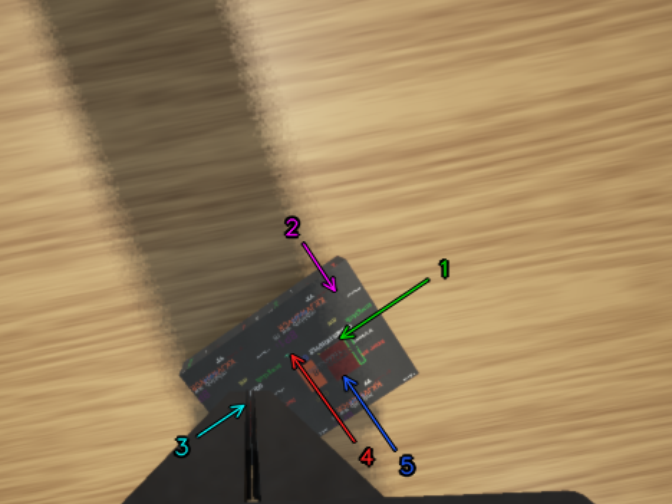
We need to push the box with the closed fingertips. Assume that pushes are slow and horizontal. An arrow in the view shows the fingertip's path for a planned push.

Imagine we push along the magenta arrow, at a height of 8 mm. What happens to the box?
It slides, and turns clockwise by about 15° (seen from above).
